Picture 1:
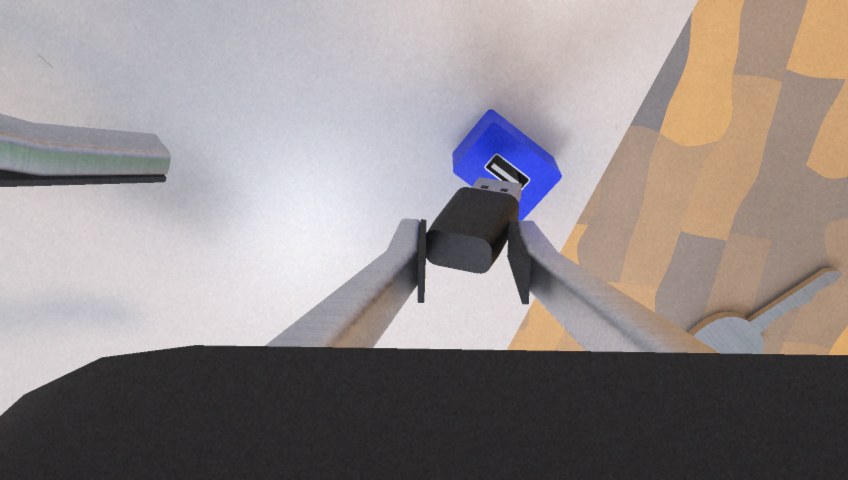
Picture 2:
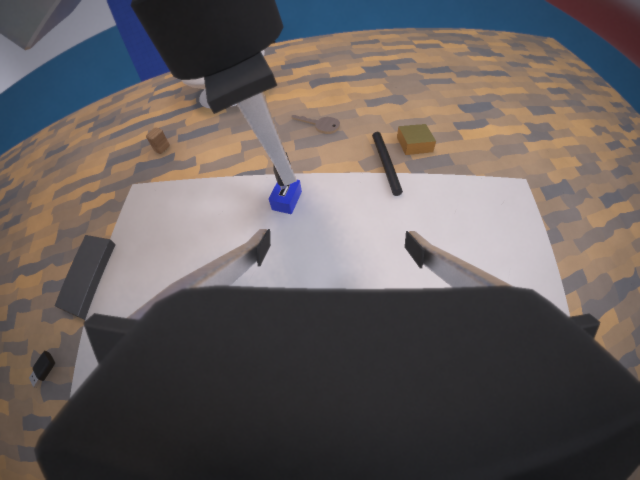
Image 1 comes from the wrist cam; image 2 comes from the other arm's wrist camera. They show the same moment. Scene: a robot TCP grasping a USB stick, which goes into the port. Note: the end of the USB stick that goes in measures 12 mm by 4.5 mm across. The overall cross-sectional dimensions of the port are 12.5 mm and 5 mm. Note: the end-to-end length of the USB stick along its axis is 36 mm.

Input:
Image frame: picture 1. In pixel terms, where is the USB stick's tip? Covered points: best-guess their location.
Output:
(499, 187)
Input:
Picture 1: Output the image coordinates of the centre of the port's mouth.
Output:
(507, 173)
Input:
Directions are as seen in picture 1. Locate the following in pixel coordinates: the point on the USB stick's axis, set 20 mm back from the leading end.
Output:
(477, 220)
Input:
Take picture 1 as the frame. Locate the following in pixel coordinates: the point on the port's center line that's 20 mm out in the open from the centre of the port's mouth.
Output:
(514, 200)
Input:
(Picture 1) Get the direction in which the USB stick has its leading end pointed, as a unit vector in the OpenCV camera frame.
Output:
[0.36, -0.47, 0.81]
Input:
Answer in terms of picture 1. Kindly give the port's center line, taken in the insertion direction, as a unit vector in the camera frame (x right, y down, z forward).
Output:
[0.02, -0.44, 0.90]
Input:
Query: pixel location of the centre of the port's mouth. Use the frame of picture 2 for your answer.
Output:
(284, 189)
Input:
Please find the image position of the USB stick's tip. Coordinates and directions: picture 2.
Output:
(281, 182)
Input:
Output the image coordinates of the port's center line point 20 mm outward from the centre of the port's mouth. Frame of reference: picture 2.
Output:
(280, 173)
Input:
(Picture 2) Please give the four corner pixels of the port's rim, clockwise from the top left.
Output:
(284, 183), (289, 184), (284, 196), (278, 194)
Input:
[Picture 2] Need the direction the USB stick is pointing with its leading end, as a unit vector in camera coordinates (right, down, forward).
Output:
[-0.12, 0.23, 0.97]
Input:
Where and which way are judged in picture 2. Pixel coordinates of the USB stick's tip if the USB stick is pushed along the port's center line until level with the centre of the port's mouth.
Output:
(284, 193)
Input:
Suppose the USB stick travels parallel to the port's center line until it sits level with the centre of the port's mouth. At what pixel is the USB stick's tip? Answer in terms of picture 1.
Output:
(496, 169)
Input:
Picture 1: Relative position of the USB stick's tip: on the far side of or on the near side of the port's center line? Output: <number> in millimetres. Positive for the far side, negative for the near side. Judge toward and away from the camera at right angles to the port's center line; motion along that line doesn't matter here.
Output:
-1.9
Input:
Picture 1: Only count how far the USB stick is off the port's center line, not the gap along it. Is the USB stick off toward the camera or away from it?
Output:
toward
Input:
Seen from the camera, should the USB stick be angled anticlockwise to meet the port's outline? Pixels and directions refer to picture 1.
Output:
No
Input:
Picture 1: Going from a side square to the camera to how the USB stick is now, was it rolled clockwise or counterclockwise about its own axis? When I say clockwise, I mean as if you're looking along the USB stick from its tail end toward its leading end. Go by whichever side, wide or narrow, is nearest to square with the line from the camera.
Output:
counterclockwise
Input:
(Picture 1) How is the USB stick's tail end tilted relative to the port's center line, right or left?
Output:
left
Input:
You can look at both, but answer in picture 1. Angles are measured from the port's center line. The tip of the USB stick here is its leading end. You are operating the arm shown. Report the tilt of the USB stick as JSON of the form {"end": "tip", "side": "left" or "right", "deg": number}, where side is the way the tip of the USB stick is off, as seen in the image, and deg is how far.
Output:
{"end": "tip", "side": "right", "deg": 20}
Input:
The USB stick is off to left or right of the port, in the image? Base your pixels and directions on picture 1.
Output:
Left
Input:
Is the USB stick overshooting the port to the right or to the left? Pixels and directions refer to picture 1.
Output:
left
